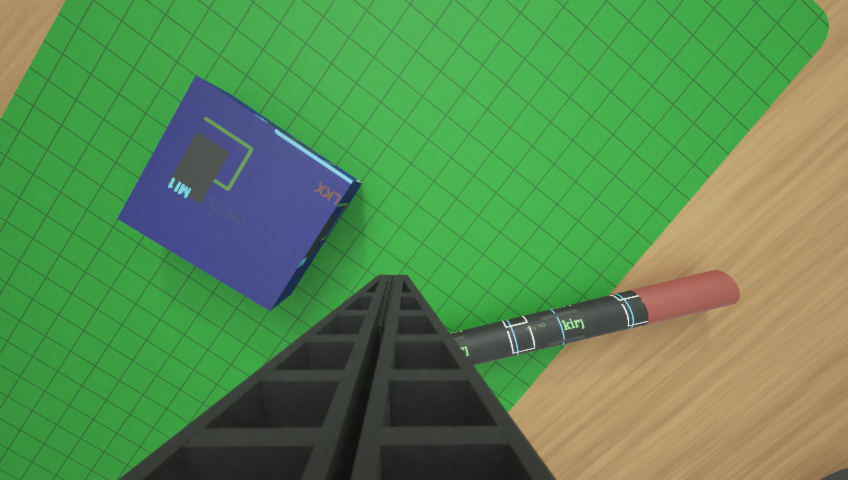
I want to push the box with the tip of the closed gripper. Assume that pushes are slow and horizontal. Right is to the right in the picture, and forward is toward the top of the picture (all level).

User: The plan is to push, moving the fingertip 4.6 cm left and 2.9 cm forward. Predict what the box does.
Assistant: It slides along with almost no turn.

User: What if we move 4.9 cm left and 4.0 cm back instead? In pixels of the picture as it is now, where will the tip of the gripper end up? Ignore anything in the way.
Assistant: (281, 377)
